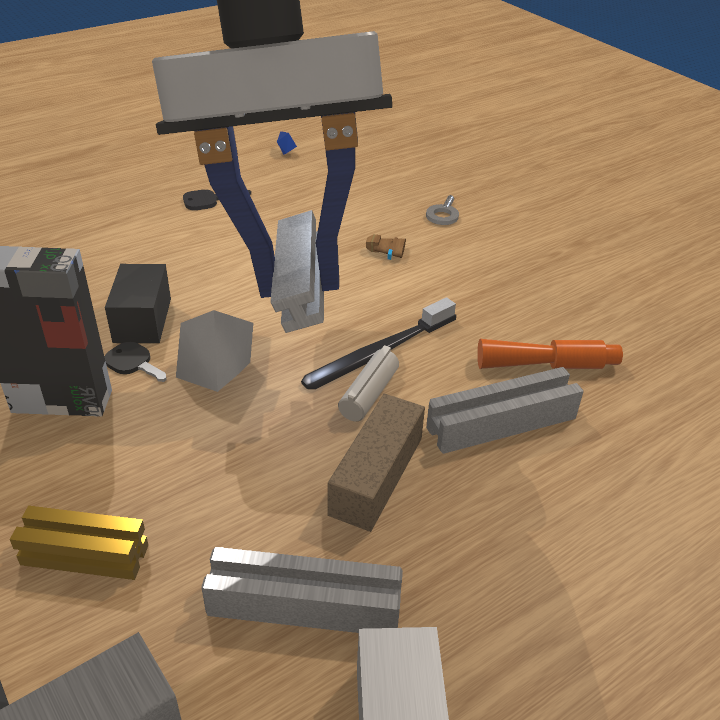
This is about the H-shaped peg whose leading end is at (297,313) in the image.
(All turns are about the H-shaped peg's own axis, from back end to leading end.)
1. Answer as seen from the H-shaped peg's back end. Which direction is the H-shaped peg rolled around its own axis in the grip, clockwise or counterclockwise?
Clockwise
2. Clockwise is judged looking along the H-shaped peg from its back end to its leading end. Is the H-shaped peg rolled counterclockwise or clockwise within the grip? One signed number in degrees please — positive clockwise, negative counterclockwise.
12
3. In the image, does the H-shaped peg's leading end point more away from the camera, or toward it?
Toward
